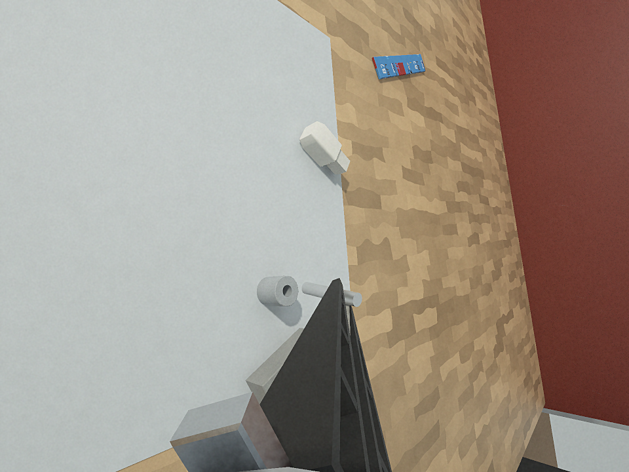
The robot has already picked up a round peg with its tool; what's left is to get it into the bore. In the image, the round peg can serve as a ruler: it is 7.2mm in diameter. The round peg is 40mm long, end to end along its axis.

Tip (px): (306, 287)
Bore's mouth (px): (287, 290)
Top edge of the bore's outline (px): (287, 284)
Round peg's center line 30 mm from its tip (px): (343, 296)
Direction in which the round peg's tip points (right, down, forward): [-0.67, -0.03, 0.74]
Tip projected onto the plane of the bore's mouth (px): (290, 288)
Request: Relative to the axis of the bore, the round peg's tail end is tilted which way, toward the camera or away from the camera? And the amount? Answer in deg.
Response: Toward, 2 degrees
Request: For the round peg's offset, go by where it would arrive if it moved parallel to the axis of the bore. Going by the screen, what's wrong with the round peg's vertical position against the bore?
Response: It's high
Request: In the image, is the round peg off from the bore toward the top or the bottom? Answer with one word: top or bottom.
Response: top
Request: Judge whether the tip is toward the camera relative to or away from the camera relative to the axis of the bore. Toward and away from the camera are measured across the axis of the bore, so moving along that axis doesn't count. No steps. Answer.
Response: Away
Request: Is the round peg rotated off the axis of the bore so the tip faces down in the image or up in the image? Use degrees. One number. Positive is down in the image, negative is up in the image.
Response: -9
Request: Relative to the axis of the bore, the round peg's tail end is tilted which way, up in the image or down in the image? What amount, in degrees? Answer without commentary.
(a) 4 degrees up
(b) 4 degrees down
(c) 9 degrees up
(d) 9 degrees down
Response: d
